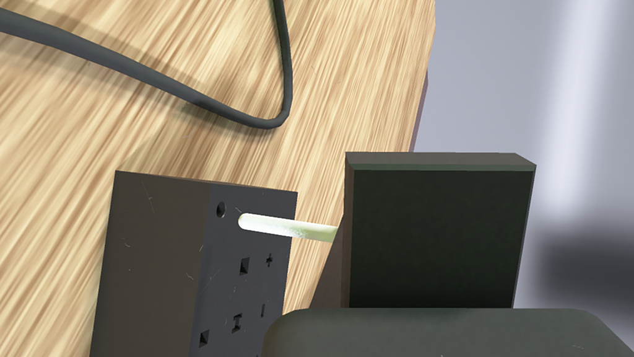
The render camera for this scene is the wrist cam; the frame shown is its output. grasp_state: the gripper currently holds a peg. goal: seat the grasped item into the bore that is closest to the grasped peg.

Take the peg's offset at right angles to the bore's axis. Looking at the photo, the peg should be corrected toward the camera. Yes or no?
No

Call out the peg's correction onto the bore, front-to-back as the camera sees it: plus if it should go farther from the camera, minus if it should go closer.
+3.6 mm

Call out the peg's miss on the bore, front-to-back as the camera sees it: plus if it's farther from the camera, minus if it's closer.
-3.6 mm

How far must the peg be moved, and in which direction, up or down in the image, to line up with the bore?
2.4 mm up

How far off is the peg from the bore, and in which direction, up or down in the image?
2.4 mm down

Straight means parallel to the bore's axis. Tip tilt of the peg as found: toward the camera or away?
As found, the tip is tilted 2.0° toward the camera.

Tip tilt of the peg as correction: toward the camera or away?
As correction, the tip should be tilted 2.0° away from the camera.

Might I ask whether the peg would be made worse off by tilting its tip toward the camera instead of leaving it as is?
Yes
